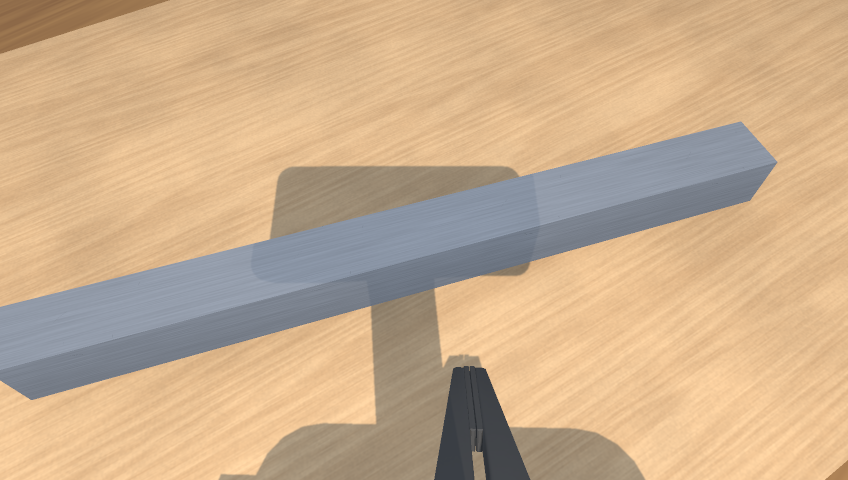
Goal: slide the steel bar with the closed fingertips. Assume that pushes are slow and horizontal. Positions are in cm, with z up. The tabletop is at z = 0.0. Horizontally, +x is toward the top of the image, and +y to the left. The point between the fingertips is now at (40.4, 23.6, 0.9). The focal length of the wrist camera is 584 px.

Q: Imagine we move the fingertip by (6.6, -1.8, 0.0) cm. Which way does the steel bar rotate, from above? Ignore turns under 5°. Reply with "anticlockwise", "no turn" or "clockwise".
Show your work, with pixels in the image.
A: The push goes from (468, 375) to (518, 163).
In the image, it goes mostly up.
The center of mass is at (419, 247).
The push's line passes right of the center of mass.
Pushing up, right of the center of mass, turns it counterclockwise.
Answer: anticlockwise

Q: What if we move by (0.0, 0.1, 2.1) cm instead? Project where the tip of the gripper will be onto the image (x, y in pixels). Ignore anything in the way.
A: (471, 335)

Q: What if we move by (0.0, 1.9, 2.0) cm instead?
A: (381, 338)

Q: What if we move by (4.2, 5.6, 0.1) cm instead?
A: (256, 226)
